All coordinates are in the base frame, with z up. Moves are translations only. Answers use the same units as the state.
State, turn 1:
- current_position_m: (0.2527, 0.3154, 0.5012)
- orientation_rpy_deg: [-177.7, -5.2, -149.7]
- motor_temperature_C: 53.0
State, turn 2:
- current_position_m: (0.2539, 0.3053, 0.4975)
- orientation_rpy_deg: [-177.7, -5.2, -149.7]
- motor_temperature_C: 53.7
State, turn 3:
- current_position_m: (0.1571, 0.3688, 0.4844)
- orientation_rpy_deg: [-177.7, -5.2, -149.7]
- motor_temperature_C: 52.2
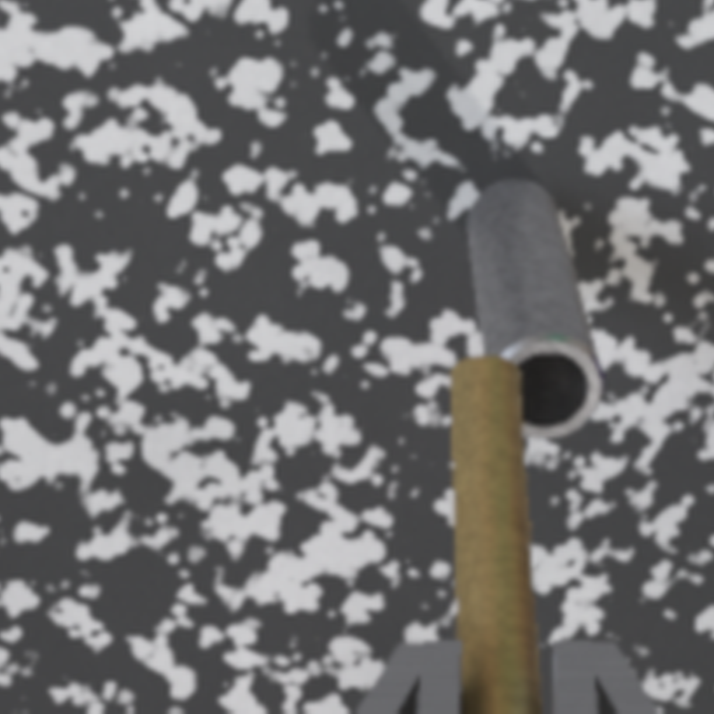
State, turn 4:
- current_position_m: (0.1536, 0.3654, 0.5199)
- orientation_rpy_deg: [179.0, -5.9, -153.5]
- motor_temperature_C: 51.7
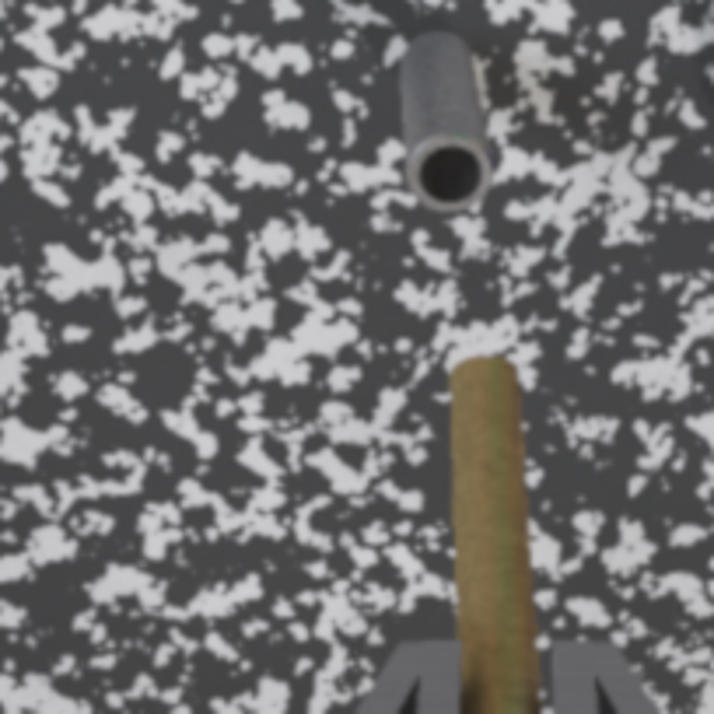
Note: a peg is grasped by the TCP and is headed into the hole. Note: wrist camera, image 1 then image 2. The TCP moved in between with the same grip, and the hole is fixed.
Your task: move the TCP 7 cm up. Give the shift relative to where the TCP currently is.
(0.0000, 0.0000, 0.0700)
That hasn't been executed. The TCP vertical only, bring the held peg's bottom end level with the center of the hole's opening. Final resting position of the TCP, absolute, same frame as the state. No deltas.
(0.1536, 0.3654, 0.4798)
